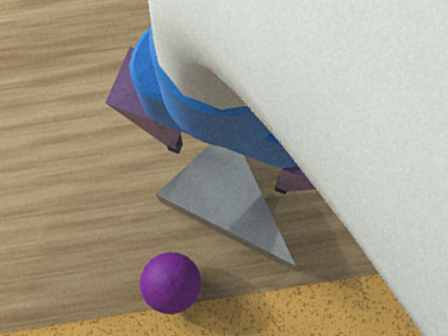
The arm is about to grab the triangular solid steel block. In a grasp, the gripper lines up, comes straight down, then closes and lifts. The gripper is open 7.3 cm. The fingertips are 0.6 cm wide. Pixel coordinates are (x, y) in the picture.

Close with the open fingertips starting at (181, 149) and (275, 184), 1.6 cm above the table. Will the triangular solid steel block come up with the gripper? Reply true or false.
false
